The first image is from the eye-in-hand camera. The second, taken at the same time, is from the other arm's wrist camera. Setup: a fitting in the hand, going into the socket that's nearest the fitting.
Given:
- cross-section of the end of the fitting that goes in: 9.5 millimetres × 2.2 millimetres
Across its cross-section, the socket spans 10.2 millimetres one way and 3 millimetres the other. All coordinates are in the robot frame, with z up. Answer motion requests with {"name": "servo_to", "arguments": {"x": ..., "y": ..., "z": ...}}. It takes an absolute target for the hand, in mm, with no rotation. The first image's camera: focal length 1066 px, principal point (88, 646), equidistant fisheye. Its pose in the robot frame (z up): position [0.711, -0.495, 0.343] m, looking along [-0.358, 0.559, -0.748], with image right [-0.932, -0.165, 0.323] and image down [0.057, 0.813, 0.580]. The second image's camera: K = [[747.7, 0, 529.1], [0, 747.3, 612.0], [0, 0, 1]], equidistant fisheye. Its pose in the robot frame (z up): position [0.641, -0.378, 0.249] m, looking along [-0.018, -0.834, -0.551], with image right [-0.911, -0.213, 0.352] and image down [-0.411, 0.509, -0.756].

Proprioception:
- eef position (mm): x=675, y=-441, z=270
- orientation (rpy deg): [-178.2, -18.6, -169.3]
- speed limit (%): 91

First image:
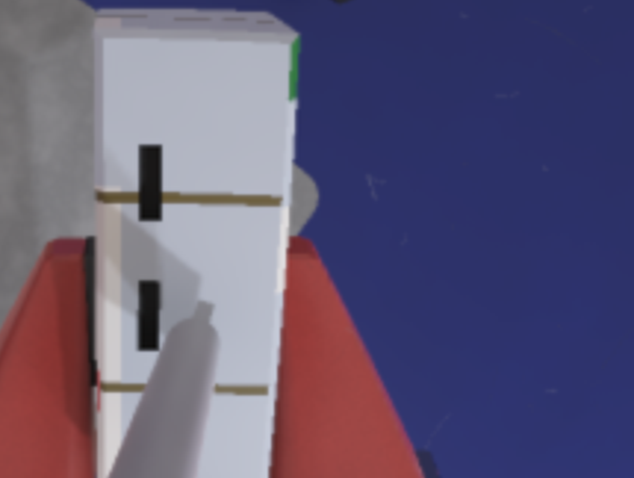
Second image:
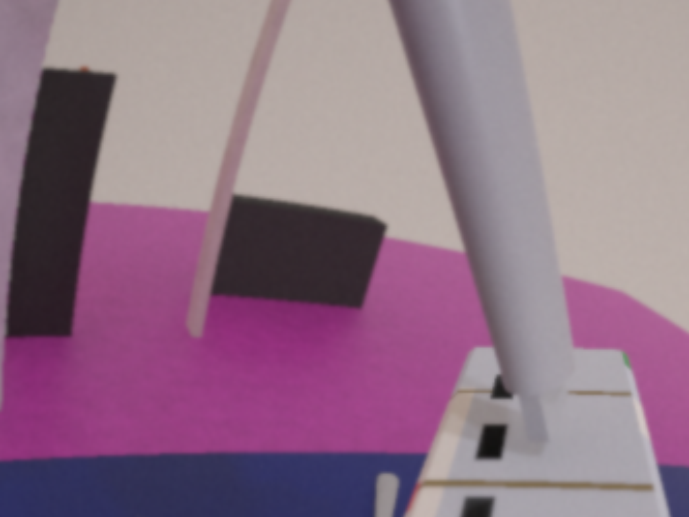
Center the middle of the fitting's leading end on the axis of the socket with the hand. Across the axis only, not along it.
{"name": "servo_to", "arguments": {"x": 681, "y": -441, "z": 268}}
